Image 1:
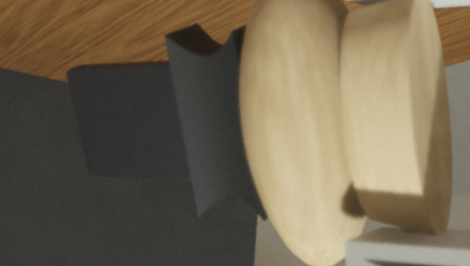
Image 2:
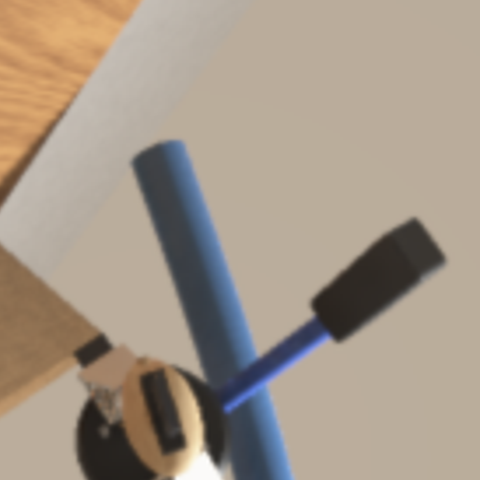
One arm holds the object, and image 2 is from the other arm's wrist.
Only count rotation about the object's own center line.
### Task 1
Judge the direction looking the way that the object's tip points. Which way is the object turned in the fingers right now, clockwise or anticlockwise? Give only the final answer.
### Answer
anticlockwise

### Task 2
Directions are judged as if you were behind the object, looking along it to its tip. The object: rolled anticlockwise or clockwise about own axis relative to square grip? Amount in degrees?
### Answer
17.3° anticlockwise

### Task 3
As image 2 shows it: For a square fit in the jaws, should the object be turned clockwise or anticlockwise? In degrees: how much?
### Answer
17.3° anticlockwise

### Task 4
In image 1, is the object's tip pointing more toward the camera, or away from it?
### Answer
away
